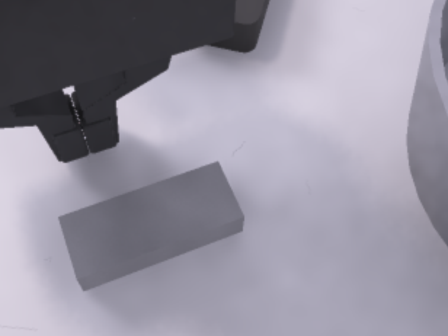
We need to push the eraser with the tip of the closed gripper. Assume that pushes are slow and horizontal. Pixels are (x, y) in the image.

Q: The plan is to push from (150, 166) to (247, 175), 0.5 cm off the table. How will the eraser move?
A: It slides, and turns clockwise by about 15° (seen from above).
